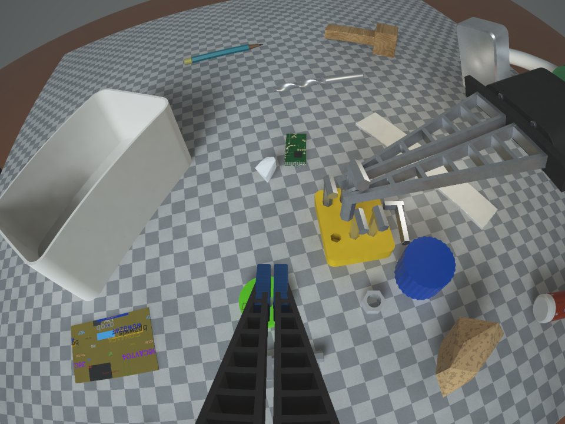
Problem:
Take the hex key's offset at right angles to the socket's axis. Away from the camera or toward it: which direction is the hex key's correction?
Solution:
Away from the camera.

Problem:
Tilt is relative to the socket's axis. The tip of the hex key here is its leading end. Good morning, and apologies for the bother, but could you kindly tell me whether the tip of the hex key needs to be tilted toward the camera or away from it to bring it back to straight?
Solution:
Away

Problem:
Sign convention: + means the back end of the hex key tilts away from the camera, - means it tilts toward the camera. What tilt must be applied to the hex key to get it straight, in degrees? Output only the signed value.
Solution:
-11.9

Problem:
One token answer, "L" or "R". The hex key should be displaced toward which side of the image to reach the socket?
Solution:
L

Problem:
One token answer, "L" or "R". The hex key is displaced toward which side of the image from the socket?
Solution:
R
